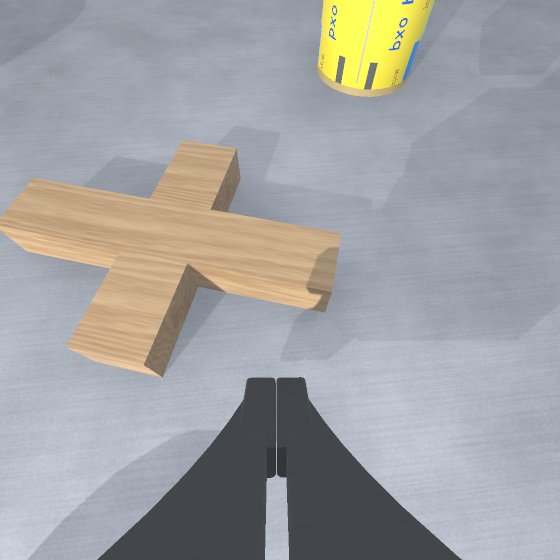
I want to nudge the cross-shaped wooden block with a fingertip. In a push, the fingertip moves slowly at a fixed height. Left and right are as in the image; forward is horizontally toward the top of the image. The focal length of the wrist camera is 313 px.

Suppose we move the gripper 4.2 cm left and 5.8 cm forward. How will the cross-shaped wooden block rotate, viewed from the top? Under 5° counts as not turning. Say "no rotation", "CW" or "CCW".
no rotation

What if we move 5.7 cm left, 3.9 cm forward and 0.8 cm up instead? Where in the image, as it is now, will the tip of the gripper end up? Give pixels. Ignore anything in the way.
[125, 279]
